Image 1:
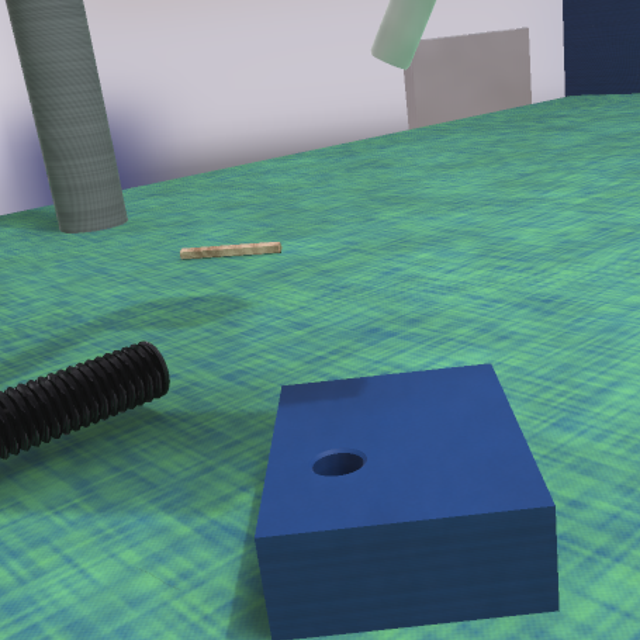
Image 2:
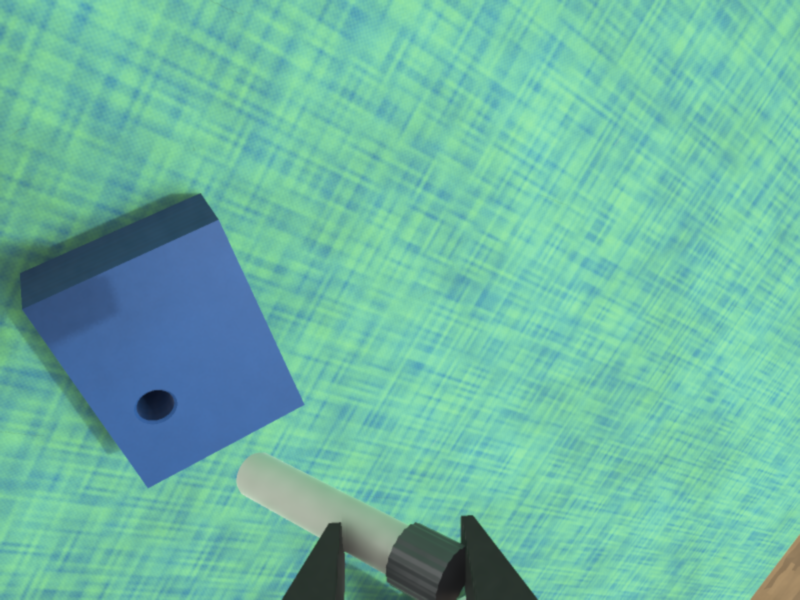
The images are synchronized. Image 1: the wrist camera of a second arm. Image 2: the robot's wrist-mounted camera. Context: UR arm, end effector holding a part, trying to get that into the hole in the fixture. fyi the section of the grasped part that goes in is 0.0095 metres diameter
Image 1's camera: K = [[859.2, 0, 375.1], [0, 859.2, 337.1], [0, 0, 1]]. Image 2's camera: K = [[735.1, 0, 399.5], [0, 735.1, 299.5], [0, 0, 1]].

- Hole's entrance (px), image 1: (337, 461)
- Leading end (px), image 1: (388, 61)
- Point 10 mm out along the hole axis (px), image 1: (332, 420)
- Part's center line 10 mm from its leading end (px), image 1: (406, 17)
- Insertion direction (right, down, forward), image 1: [0.10, 0.94, 0.33]
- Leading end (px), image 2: (251, 472)
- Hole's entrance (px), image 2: (156, 406)
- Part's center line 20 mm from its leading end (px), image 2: (324, 510)
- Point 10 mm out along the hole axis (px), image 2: (161, 425)
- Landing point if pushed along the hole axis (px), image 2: (176, 300)
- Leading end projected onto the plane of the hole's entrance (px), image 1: (419, 396)
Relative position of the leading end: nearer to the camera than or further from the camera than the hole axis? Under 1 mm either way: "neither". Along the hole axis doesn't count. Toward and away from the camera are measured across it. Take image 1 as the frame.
Further
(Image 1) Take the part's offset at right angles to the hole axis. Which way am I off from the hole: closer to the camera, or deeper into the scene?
Deeper into the scene.
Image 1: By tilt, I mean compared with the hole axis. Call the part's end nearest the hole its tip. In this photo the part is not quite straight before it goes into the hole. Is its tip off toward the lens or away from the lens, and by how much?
Away from the lens, 6°
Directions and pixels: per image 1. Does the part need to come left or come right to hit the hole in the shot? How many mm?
Left, 21 mm
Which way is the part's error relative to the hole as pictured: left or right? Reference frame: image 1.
Right
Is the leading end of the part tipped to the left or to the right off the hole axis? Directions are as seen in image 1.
Left
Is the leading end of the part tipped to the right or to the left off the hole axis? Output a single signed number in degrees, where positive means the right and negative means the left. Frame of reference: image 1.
-28
